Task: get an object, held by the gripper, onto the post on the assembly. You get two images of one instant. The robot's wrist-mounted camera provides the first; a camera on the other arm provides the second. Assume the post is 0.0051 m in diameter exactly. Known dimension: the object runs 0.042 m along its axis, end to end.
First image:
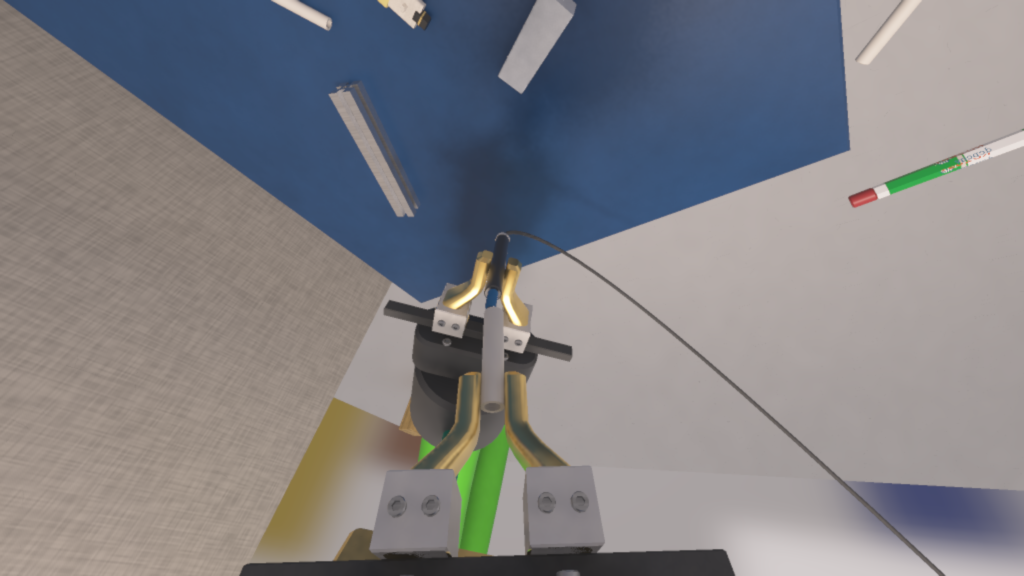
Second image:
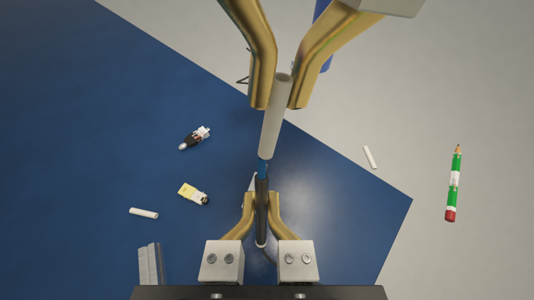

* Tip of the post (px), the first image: (490, 309)
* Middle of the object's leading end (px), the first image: (493, 312)
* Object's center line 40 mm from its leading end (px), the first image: (492, 401)
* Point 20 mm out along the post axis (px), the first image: (484, 337)
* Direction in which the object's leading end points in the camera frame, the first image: [-0.03, -0.69, 0.73]
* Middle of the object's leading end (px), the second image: (265, 154)
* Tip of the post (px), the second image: (261, 157)
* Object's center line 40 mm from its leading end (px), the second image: (281, 83)
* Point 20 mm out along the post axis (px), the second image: (262, 123)
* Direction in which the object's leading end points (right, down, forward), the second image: [-0.15, 0.65, 0.74]
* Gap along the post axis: 2 mm
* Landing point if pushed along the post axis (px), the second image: (265, 157)
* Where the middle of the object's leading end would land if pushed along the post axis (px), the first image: (494, 309)

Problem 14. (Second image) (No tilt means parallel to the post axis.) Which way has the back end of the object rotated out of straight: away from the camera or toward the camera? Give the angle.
Toward the camera, 13.8°

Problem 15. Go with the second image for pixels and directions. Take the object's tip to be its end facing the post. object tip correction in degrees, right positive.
7.3

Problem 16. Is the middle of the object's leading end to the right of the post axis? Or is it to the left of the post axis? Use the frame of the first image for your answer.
Right

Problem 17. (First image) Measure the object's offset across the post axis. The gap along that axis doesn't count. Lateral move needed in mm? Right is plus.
-2 mm
